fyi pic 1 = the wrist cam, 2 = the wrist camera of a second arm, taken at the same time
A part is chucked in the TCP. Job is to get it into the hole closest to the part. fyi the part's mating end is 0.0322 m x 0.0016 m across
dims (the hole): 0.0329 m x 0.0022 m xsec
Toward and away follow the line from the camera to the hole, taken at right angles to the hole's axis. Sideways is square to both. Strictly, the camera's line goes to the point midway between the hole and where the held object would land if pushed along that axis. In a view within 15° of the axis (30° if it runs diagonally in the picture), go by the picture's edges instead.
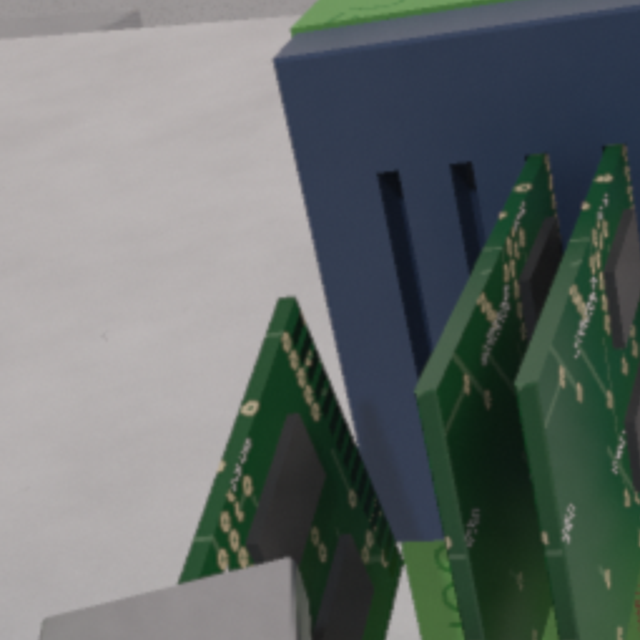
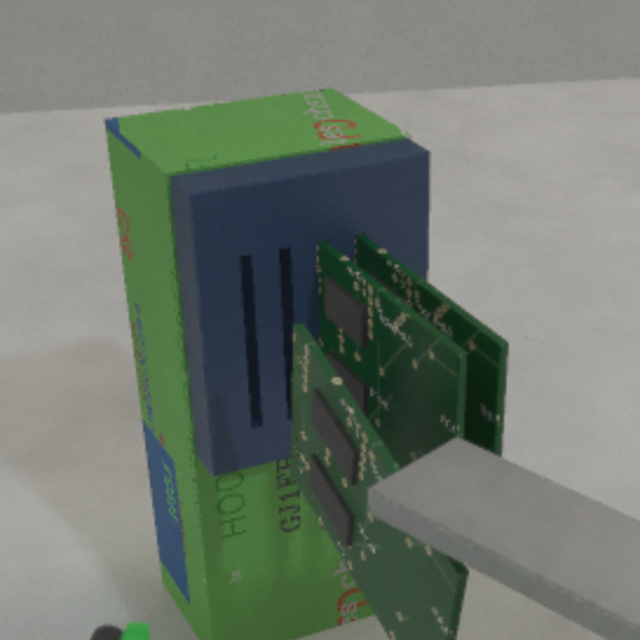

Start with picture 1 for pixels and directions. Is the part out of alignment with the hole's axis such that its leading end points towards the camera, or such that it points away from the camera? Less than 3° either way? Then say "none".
towards
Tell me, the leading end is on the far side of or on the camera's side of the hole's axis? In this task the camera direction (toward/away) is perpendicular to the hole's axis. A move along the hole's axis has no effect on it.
far side
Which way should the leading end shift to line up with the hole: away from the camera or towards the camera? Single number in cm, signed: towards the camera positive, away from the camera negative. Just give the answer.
0.1
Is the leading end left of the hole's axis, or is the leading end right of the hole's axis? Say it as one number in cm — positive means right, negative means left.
-0.1
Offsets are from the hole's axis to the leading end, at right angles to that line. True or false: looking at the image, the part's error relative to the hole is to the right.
False
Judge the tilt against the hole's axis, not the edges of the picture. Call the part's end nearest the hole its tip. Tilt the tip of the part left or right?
Right
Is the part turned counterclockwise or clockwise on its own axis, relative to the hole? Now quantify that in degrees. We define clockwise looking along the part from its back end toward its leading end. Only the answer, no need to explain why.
counterclockwise, 3°
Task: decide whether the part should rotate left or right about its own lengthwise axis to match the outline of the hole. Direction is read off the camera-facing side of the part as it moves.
right
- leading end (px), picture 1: (345, 436)
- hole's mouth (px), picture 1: (418, 328)
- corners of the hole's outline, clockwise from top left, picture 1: (376, 172), (398, 170), (457, 472), (436, 474)
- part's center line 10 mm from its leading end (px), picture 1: (322, 516)
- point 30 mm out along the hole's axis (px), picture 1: (342, 475)
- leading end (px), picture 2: (295, 401)
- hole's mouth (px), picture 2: (251, 345)
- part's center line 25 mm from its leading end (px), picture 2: (361, 505)
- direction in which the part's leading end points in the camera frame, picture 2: [-0.44, -0.72, 0.54]
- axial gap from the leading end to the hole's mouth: 2.3 cm
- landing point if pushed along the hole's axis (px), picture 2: (243, 346)
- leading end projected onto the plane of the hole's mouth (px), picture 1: (402, 329)
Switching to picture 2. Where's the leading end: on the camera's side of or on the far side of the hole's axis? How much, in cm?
camera's side, 0.1 cm
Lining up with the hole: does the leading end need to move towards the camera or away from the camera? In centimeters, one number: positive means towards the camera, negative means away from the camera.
-0.1
